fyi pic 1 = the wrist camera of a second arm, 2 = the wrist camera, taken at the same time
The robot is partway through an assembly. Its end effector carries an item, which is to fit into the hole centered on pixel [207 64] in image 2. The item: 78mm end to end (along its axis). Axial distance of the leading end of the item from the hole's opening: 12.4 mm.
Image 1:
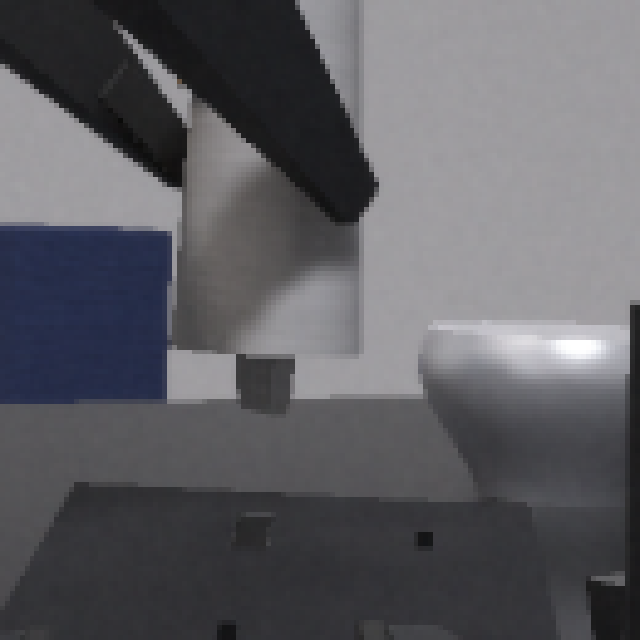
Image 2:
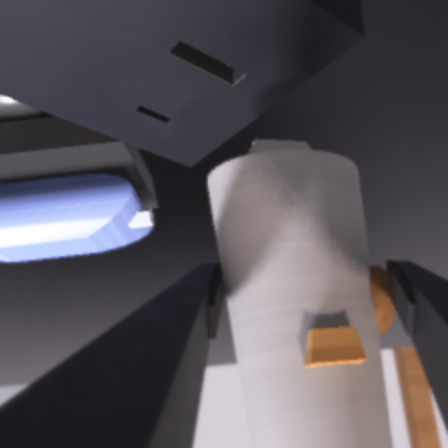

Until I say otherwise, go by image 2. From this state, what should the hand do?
Swing the item's back end 6° to the left and 5° nearer to the camera, pivoting on its tip. Turn it 22° clockwise, as seen from its back end. Shift the item 16.1 mm to the left and 12.1 mm nearer to the camera. Then slide it straight in.

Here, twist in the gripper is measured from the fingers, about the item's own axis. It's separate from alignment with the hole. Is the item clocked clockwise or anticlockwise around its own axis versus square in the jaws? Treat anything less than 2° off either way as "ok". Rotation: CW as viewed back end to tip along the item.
clockwise
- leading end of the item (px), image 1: (262, 410)
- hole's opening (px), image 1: (251, 531)
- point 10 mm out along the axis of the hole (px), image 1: (253, 460)
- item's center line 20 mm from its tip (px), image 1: (268, 272)
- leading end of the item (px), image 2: (279, 143)
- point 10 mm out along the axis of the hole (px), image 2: (206, 101)
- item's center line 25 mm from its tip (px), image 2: (293, 245)
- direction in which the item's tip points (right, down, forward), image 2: [-0.13, -0.93, 0.36]
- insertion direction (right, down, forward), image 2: [-0.02, -0.90, 0.44]
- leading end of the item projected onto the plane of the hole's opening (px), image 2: (277, 99)
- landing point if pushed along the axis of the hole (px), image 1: (259, 493)
